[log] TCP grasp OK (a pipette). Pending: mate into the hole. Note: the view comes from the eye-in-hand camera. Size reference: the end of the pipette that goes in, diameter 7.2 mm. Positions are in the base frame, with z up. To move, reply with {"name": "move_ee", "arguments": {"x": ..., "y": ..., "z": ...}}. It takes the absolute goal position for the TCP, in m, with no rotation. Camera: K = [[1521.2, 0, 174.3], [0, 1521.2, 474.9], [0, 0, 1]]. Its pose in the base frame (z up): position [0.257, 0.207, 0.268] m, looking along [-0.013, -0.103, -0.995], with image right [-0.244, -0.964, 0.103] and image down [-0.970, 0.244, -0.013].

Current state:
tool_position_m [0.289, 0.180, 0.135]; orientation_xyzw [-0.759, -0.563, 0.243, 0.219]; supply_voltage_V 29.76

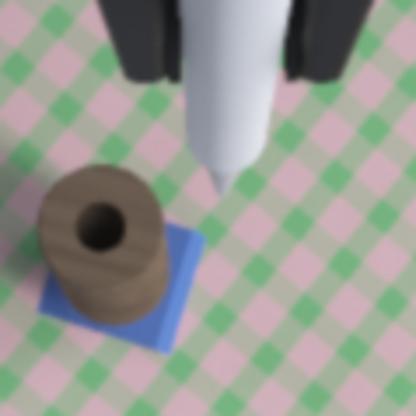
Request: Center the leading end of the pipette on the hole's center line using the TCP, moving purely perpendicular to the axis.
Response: {"name": "move_ee", "arguments": {"x": 0.293, "y": 0.197, "z": 0.133}}
